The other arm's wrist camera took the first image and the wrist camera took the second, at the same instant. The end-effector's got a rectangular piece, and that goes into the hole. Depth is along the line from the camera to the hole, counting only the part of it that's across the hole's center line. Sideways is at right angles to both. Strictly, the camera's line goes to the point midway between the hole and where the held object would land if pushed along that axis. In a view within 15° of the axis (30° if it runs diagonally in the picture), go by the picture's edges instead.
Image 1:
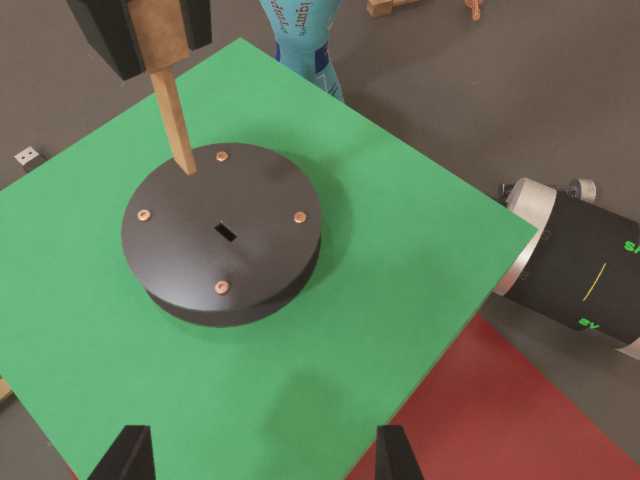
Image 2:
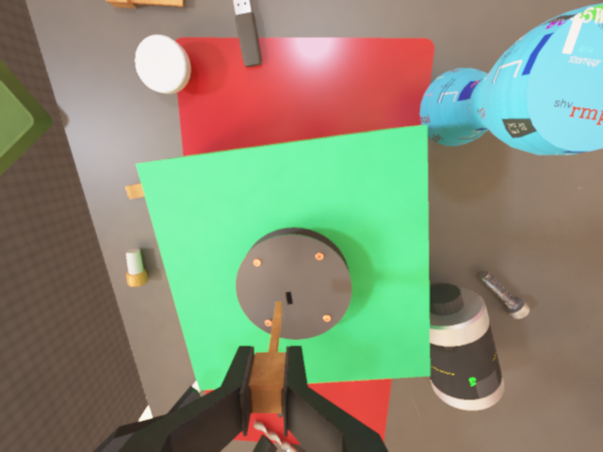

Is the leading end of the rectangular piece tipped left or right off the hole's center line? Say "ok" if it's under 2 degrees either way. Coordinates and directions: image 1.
left
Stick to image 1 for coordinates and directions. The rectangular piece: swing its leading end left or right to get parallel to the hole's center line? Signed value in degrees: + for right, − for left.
3
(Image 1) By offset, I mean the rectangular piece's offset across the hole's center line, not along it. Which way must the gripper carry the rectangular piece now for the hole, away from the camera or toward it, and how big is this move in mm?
Toward the camera, 9.3 mm.
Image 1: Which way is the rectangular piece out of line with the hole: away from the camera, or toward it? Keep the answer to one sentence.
It is out of line away from the camera.
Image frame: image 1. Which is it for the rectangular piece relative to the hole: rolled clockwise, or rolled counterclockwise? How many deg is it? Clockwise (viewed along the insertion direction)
clockwise, 7 degrees
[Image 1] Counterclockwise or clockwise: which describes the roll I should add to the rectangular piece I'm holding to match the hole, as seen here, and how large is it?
Counterclockwise, 7°.
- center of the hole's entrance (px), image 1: [225, 231]
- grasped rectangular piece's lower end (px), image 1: [185, 166]
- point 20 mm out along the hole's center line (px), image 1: [216, 198]
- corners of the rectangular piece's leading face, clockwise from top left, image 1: [175, 160], [182, 157], [196, 172], [189, 175]
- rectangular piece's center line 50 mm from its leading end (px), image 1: [147, 20]
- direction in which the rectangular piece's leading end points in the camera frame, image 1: [-0.04, 0.56, 0.83]
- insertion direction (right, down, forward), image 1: [0.00, 0.52, 0.85]
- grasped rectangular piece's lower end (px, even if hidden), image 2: [279, 307]
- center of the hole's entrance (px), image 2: [289, 298]
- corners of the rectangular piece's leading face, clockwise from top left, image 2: [276, 301], [281, 301], [281, 314], [276, 314]
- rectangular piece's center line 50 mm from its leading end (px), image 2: [269, 382]
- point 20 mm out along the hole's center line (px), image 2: [285, 317]
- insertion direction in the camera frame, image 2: [0.05, -0.29, 0.96]
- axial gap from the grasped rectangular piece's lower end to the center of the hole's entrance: 28.1 mm
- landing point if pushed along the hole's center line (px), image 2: [284, 282]
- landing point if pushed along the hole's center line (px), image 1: [202, 215]
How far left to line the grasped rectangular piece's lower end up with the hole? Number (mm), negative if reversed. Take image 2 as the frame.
-4.6
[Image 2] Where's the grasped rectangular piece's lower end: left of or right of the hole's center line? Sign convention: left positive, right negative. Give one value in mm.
4.6
